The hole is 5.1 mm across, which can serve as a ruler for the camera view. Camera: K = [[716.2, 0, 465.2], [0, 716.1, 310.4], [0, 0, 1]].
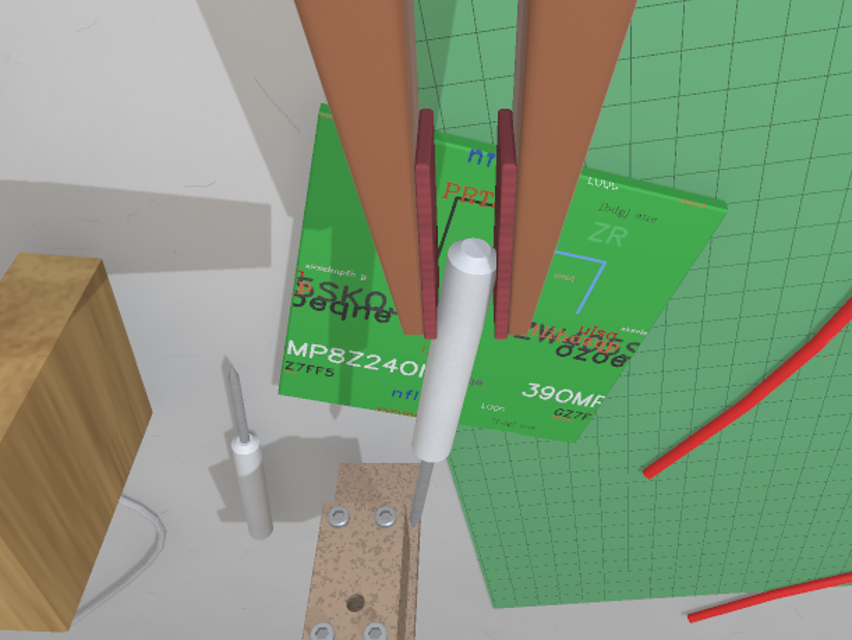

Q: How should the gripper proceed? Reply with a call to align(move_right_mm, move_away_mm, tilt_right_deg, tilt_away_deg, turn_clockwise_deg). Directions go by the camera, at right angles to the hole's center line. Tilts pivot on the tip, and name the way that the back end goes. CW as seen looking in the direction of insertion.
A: align(-18.5, -9.6, -9, 3, 0)
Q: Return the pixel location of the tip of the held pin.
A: (412, 527)
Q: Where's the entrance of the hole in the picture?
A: (355, 602)
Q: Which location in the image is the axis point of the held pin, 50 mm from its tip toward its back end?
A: (437, 418)
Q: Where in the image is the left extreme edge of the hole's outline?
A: (346, 605)
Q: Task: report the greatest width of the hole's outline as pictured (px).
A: 20 px
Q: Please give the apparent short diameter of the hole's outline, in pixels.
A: 17 px
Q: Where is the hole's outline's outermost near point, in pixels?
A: (356, 611)
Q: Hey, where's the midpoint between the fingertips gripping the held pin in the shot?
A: (465, 308)
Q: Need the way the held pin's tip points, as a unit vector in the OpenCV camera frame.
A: [-0.16, 0.69, 0.70]
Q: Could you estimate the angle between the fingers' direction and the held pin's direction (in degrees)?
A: 9°
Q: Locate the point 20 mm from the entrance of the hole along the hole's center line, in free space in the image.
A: (347, 569)
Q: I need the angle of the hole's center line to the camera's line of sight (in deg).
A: 24°
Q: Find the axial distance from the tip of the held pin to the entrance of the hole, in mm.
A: 16.1 mm
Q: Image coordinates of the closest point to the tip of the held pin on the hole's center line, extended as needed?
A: (348, 576)
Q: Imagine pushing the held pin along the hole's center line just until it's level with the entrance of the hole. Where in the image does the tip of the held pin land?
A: (415, 555)
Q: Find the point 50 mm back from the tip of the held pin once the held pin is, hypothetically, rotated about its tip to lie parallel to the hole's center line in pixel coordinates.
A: (401, 414)
